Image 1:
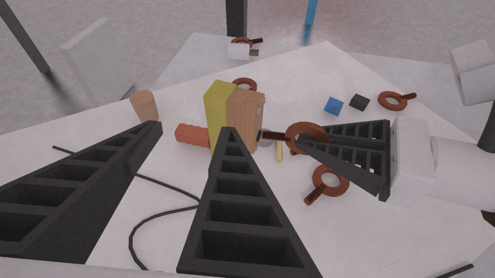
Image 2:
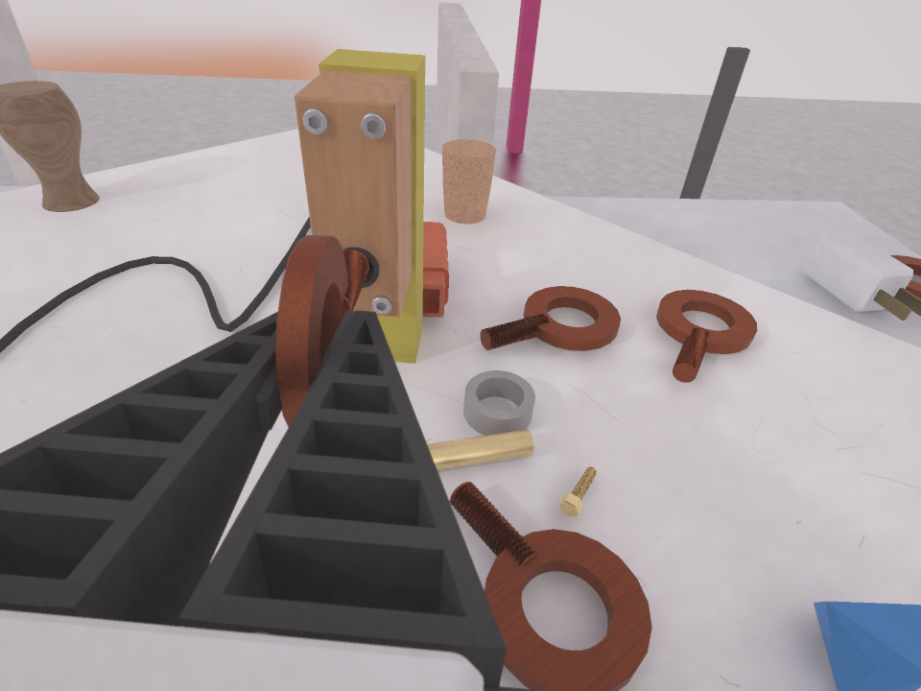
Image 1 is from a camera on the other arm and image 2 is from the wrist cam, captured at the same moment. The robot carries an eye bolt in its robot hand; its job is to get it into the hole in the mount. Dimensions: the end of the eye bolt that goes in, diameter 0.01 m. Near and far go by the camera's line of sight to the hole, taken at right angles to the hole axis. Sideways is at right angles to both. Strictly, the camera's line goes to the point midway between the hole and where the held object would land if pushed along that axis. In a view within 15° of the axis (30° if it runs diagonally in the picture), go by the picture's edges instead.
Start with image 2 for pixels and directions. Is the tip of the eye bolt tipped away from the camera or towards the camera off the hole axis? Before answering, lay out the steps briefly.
If it were straight, the eye bolt would be seen about 33° from end-on
It's seen about 23° from end-on
Its rear end leans 33 - 23 = 10° towards the camera, so its tip points away from the camera
So: away
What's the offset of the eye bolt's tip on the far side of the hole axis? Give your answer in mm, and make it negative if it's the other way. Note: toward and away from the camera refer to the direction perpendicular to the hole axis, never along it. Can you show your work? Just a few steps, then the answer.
Image 2: tip at (353, 264), hole at (356, 269)
Image 1: tip at (262, 134), hole at (259, 136)
Let g be the gap along the axis, d the offset away from image 2's camera, and s the offset to the right in image 2
s ≈ -1.4 mm
In image 2 it looks -0.9 mm out along the axis: 0.55 g + 0.83 d + 0.01 s = -0.9
In image 1 it looks 3.2 mm out along the axis: 0.98 g + 0.08 d + 0.16 s = 3.2
Solving: g = 3.8 mm, d = -3.6 mm
So: -3.6
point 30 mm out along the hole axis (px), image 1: (285, 143)
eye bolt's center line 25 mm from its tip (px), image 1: (285, 137)
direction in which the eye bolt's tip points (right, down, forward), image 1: [-0.95, -0.12, 0.30]
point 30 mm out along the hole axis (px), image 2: (332, 326)
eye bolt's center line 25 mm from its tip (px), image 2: (337, 298)
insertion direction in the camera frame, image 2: [0.07, -0.62, 0.78]
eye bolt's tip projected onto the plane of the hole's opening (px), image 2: (355, 258)
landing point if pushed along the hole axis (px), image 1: (259, 133)
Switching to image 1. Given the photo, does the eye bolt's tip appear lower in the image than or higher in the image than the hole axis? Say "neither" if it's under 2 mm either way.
higher
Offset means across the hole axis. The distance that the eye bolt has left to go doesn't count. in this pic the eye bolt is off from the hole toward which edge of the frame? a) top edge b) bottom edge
a
